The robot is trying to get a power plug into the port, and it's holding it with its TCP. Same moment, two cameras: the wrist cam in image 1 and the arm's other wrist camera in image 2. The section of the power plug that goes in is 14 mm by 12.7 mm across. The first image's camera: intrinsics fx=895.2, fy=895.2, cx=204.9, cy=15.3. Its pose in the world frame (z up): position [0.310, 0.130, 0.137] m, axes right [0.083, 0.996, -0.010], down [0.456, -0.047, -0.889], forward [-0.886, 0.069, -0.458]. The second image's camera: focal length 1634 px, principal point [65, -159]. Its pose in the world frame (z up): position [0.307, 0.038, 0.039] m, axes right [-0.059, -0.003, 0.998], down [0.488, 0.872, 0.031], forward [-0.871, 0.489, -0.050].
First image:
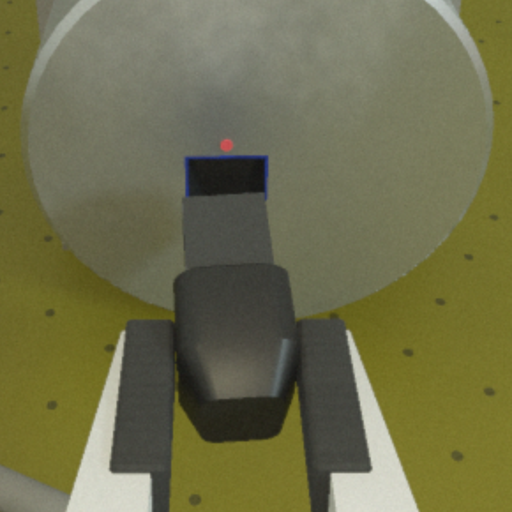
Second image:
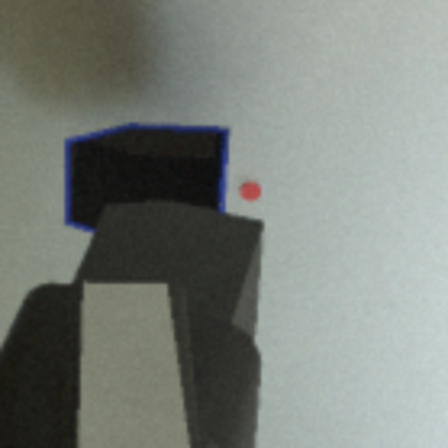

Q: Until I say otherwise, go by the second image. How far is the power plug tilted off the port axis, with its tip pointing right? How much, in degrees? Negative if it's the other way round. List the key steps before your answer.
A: Tip at [182, 258]
10 mm back along its center line: [153, 337]
If it were straight, that would be at [183, 336]
The difference has a component of 30.3 px left
At about 12.08 px/mm, that's 30.3 / 12.08 = 2.5 mm
Its tail end leans asin(2.5 / 10) = 14° that way, so its tip points right
=> 14
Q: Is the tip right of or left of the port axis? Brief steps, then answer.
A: Tip at [182, 258], port at [145, 185]
Gap along the axis ≈ 11.5 mm
Pushed straight in, it lands at [182, 178]
Its miss has a component of 36.9 px right
Scale that way ≈ 10.56 px/mm
Offset = 36.9 / 10.56 = 3.5 mm
=> right
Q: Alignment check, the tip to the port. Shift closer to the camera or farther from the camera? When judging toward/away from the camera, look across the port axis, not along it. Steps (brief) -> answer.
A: The second image: tip at [182, 258], port at [145, 185]
The first image: tip at [222, 220], port at [226, 192]
Let g be the gap along the axis, d the offset away from the second image's camera, and s the offset to the right in the second image
s ≈ 3.5 mm
In the second image it looks 6.2 mm out along the axis: 0.6 g + 0.8 d - 0.01 s = 6.2
In the first image it looks -0.8 mm across the axis (right is positive): 1.0 d + 0.01 s = -0.8
Solving: g = 11.5 mm, d = -0.8 mm
=> farther
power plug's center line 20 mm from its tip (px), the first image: [233, 337]
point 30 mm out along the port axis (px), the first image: [232, 325]
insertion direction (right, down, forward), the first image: [-0.01, -0.46, 0.89]
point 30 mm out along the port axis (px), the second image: [139, 419]
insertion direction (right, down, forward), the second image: [0.06, -0.42, 0.91]
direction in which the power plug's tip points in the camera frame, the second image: [0.31, -0.45, 0.84]
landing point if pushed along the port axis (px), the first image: [220, 176]
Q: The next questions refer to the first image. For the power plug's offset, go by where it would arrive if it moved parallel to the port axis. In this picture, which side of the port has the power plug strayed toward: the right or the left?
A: It has strayed toward the left.
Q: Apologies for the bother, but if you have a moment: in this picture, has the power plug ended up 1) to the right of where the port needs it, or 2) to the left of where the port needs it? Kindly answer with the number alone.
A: 2
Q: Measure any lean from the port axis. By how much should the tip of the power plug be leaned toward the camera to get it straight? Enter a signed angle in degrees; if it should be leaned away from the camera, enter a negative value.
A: -15°
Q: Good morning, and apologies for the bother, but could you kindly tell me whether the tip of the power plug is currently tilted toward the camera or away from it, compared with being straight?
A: Toward
